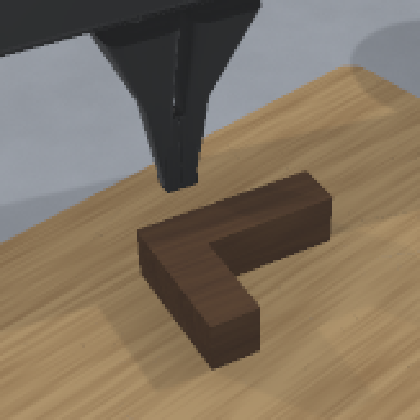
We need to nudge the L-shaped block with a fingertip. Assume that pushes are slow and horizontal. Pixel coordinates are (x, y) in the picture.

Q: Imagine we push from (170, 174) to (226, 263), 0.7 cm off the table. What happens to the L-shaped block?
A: It slides along with almost no turn.
